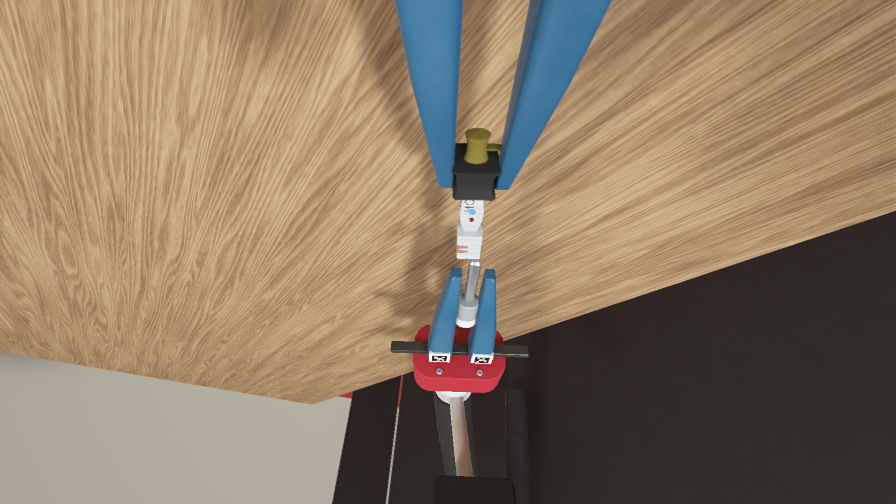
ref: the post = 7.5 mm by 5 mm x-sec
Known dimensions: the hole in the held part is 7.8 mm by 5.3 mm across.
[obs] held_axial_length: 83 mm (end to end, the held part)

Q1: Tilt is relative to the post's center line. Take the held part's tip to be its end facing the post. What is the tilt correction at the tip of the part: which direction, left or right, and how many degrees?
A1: Left, 1.8°

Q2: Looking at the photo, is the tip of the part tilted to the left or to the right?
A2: To the right.

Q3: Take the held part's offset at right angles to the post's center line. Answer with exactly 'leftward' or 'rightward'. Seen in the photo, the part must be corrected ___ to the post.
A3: rightward

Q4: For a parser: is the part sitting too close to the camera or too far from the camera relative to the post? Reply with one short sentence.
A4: It is too far from the camera.

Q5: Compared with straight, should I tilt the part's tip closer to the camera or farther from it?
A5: Closer to the camera.

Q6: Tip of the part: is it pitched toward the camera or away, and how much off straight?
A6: Away, 3.3°
